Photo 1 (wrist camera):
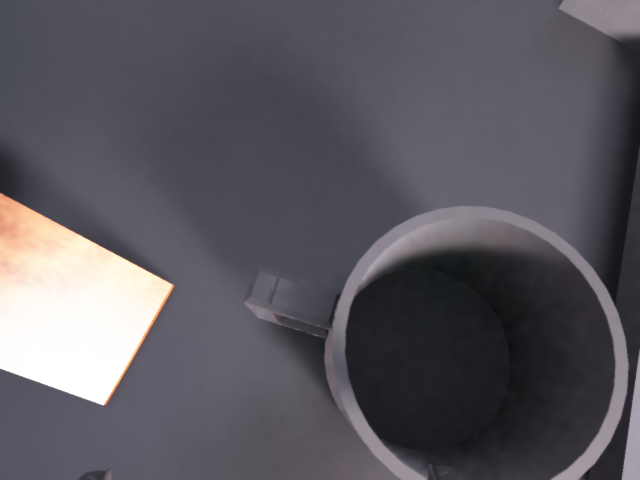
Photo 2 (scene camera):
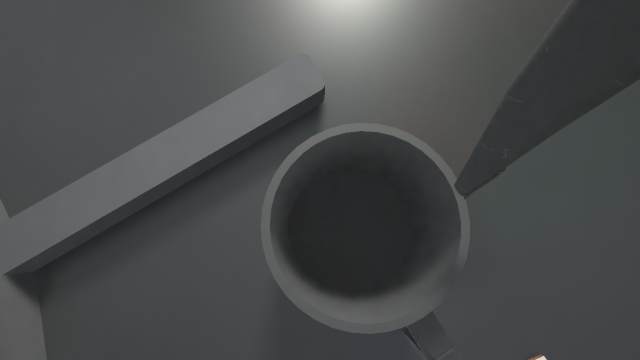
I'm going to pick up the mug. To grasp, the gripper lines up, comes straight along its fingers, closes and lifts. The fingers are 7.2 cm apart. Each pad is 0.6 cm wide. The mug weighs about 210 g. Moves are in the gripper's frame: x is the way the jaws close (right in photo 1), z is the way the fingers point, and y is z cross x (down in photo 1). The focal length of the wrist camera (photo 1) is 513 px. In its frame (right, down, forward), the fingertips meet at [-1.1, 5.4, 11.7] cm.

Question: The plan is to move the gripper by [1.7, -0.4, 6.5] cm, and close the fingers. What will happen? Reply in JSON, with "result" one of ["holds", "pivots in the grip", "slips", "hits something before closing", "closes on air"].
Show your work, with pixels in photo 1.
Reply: Open fingertips: [230, 334] and [436, 332]
Their height above the table: 4.1 cm
Way in: clear.
The fingers overlap it by 4.7 cm from their tips.
Width at the pads: 0.8 cm
Once gripped, the pads press on it about 10° from head-on.
Weight: about 210 g
Center of mass: [422, 348]
The pads can hold that.
Answer: {"result": "holds"}

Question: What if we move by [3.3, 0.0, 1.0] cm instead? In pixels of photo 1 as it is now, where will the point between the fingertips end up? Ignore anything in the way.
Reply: [408, 445]

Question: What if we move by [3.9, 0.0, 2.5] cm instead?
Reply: [419, 411]
